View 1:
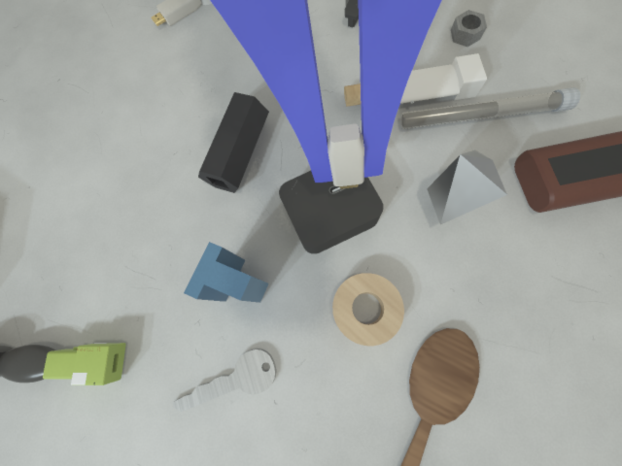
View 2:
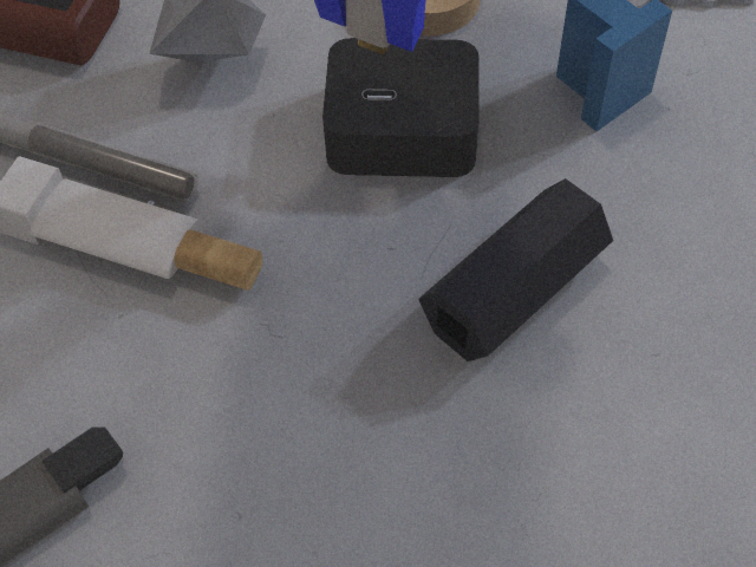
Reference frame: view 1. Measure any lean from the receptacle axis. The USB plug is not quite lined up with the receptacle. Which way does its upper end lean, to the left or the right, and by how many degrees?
To the left, 5°

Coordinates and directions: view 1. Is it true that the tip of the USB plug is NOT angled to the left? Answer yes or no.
yes

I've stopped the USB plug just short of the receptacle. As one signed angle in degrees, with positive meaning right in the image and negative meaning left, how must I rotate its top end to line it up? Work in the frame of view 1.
5°

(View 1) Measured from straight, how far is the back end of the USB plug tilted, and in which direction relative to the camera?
6°, away from the camera

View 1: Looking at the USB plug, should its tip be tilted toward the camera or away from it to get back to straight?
away

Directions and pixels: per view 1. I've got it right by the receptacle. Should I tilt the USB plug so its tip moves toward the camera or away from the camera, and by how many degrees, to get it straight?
Tip away from the camera, 6°

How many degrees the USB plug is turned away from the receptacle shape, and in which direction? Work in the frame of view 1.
22° clockwise

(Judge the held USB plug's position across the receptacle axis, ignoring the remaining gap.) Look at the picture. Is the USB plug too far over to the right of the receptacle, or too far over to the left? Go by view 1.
right

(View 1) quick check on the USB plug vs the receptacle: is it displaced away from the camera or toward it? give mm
toward the camera, 4.2 mm

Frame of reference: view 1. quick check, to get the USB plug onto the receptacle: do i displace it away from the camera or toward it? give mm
away from the camera, 4.2 mm
